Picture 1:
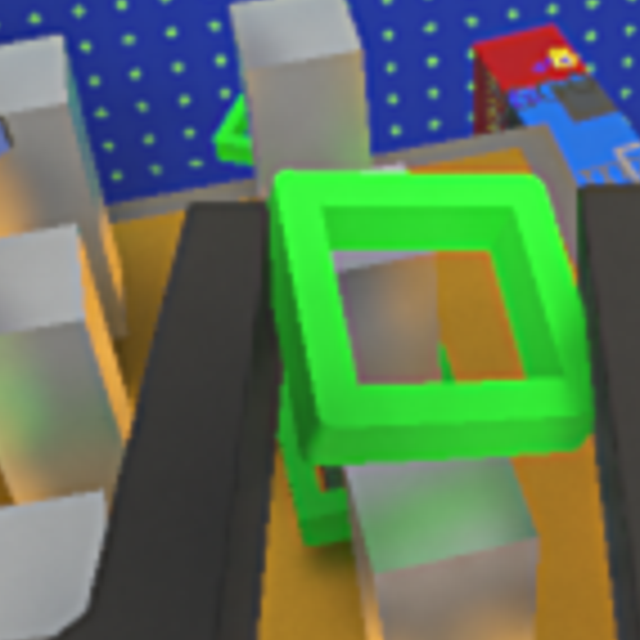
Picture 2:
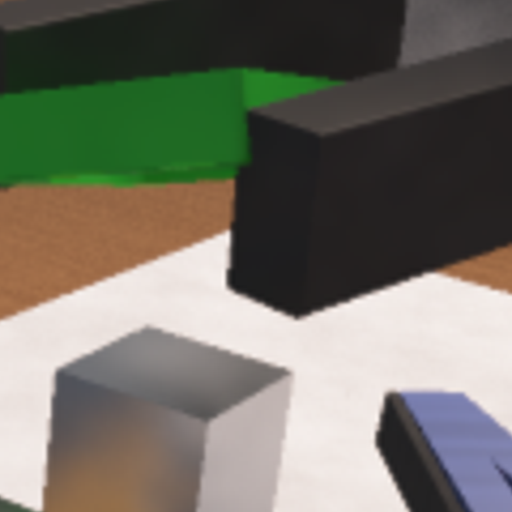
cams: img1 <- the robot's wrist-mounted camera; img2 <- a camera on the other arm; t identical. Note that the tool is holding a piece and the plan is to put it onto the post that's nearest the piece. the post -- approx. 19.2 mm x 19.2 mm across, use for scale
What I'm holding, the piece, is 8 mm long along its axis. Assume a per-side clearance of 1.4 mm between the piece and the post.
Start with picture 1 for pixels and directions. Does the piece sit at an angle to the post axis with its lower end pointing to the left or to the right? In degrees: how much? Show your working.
Lower end at x=418, y=334
10 mm back along its center line: x=445, y=282
If it were straight, that would be at x=414, y=270
The difference has a component of 30.6 px to the right
At about 9.81 px/mm, that's 30.6 / 9.81 = 3.1 mm
Its top leans asin(3.1 / 10) = 18° that way, so its lower end points to the left
Answer: 18° left
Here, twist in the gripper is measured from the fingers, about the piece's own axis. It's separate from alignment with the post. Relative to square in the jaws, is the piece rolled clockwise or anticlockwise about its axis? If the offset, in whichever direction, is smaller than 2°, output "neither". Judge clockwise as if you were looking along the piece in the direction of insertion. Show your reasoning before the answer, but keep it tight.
Across its lower end, its midline runs from x=277, y=336 to x=548, y=330
Square in the fingers, that would run from x=276, y=312 to x=553, y=353
So it's rolled about 11° anticlockwise
Answer: anticlockwise
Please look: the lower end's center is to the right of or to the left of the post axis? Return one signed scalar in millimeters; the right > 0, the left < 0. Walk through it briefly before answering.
Lower end at x=418, y=334, post at x=436, y=490
Gap along the axis ≈ 23.0 mm
Pushed straight on, it lands at x=426, y=460
Its miss has a component of 8.3 px to the left
Scale that way ≈ 8.49 px/mm
Offset = 8.3 / 8.49 = 1.0 mm
Answer: -1.0
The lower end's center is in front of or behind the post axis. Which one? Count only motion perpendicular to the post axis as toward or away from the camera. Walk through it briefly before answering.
Picture 1: lower end at x=418, y=334, post at x=436, y=490
Picture 2: lower end at x=178, y=176, post at x=176, y=370
Let g be the gap along the axis, d the offset away from picture 1's camera, and s the offset to the right in picture 1
s ≈ -1.0 mm
In picture 1 it looks 16.9 mm out along the axis: 0.58 g + 0.82 d = 16.9
In picture 2 it looks 19.7 mm out along the axis: 0.93 g - 0.29 d + 0.24 s = 19.7
Solving: g = 22.8 mm, d = 4.5 mm
Answer: behind
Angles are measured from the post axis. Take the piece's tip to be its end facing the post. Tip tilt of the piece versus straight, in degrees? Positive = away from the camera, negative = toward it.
+9°
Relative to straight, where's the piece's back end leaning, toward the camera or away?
It's leaning toward the camera.
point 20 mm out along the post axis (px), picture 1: x=430, y=383
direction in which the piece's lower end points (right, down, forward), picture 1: [-0.28, 0.66, 0.69]
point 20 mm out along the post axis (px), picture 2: x=197, y=195
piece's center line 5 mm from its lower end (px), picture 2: x=177, y=127
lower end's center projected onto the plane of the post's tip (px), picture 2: x=154, y=382
